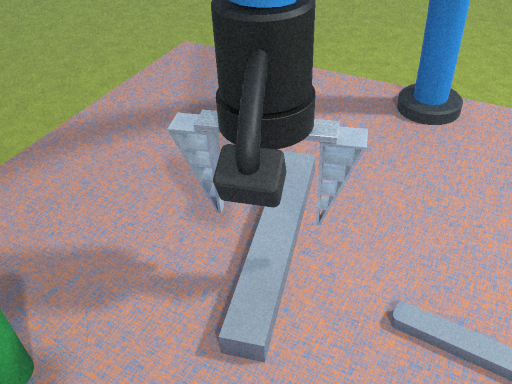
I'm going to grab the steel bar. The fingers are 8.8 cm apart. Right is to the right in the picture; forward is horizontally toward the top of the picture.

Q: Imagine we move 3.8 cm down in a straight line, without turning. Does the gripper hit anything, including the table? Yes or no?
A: No
